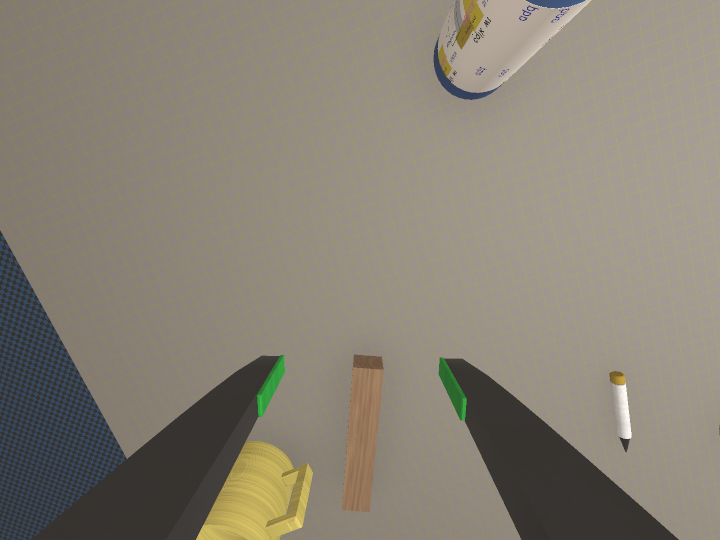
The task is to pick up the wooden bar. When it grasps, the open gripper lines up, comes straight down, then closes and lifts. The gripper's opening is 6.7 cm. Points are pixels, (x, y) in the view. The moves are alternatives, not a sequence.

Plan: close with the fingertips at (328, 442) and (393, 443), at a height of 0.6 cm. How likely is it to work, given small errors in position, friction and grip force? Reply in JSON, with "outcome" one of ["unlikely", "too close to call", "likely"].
{"outcome": "likely"}

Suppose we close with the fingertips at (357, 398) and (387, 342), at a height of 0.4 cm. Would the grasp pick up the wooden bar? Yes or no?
No

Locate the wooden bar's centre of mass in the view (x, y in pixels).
(361, 433)

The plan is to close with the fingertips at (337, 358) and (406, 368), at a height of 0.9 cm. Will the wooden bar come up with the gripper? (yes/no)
yes

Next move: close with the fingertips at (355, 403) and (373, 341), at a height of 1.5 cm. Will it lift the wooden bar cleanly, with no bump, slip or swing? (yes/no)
no
